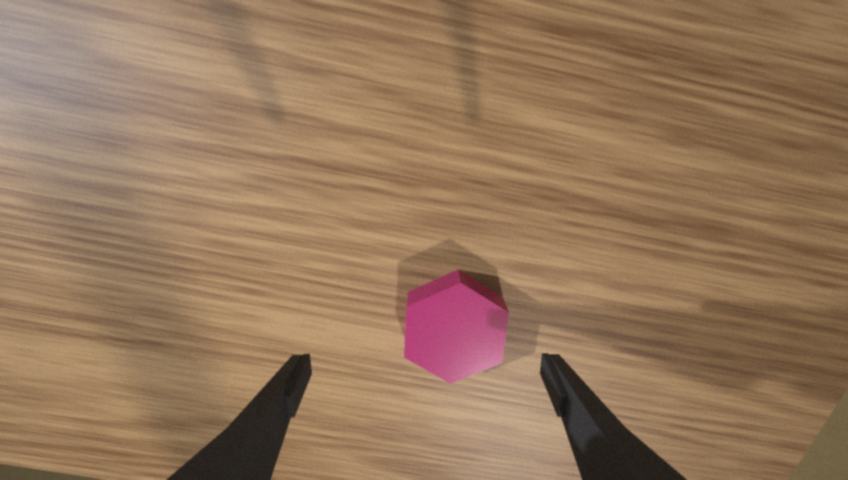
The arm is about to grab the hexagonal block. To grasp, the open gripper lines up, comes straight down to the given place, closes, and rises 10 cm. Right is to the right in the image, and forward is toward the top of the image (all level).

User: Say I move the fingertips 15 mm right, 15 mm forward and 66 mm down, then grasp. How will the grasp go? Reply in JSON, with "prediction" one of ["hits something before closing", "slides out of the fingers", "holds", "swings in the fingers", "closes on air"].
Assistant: {"prediction": "closes on air"}

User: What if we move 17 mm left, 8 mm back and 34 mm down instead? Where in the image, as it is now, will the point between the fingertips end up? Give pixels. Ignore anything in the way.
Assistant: (385, 330)

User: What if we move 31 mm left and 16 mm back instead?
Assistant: (338, 401)

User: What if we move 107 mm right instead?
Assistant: (734, 363)
